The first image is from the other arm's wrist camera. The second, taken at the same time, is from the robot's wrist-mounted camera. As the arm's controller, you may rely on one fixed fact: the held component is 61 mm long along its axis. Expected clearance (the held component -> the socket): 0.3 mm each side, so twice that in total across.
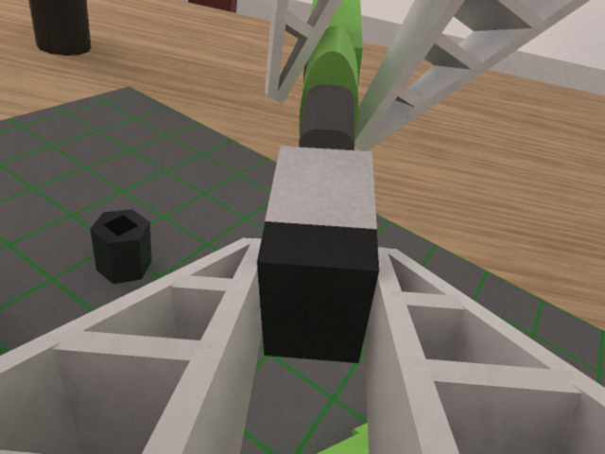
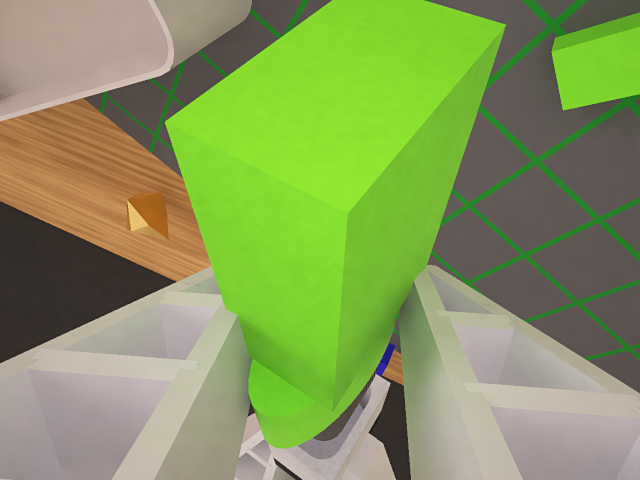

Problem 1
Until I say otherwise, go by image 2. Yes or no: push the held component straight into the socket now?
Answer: Yes. It's lined up and straight, so guide it straight in.

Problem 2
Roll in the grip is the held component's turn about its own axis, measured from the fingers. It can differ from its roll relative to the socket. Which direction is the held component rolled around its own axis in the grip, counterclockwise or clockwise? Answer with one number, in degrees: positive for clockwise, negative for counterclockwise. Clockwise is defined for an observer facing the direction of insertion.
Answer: +29.5
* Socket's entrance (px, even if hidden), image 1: (322, 201)
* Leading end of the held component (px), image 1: (325, 167)
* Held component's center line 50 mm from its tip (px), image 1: (332, 57)
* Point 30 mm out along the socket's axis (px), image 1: (328, 112)
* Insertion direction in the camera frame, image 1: [-0.08, 0.69, -0.72]
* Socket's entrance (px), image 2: (330, 408)
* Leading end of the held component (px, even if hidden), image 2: (332, 389)
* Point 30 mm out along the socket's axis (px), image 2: (334, 338)
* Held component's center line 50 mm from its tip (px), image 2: (346, 185)
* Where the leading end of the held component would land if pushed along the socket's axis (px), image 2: (331, 407)
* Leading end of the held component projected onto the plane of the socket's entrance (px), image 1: (322, 201)
